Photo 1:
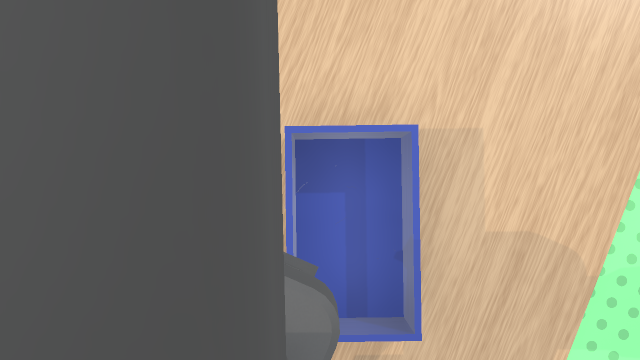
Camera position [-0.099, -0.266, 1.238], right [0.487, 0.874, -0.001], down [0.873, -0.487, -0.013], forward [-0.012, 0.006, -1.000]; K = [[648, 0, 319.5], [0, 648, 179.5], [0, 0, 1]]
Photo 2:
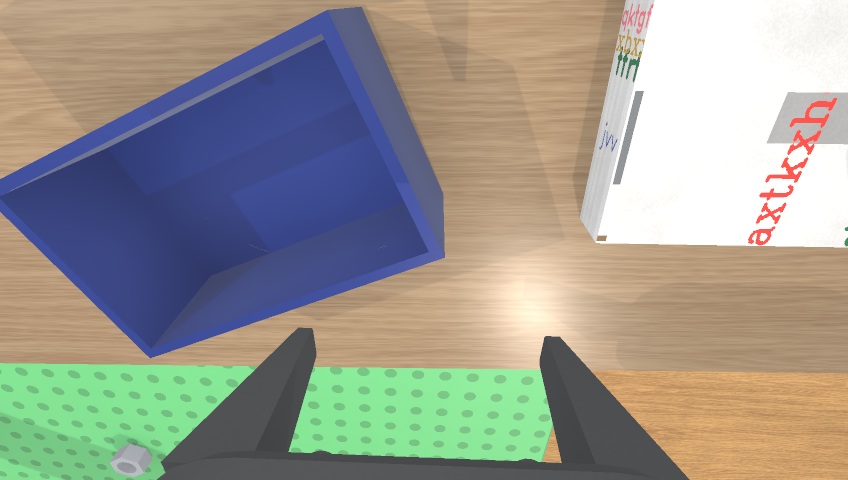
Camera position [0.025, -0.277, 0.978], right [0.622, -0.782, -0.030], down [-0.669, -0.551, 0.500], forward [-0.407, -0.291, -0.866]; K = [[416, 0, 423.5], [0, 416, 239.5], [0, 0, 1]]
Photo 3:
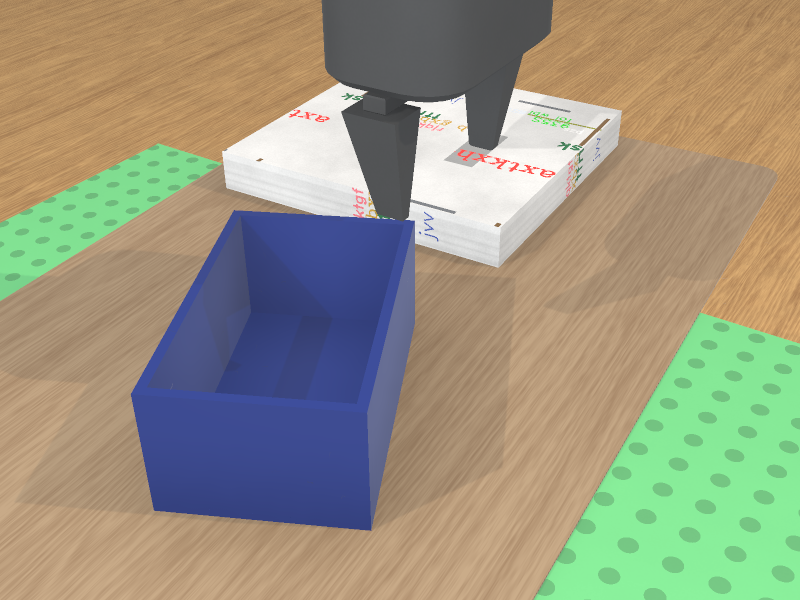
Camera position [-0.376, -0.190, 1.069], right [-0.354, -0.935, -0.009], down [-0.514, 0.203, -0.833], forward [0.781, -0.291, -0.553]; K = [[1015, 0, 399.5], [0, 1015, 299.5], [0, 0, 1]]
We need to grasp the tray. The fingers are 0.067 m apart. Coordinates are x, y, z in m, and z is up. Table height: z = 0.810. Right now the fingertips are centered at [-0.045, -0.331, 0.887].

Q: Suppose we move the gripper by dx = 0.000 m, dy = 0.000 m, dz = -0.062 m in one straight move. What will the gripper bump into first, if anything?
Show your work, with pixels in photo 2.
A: Path of the gripper's tip: [427, 344] to [430, 239]
Height above the table: 0.077 m to 0.015 m
After 0.025 m, a finger hits the tray at [333, 295].
Answer: The tray

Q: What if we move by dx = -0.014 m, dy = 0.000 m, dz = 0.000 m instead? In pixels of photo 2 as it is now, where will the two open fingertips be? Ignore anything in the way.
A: [290, 367] and [507, 375]

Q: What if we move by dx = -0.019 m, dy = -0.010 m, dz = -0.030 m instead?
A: [330, 326] and [505, 332]

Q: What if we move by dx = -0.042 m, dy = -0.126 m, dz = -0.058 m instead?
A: [500, 419] and [624, 424]
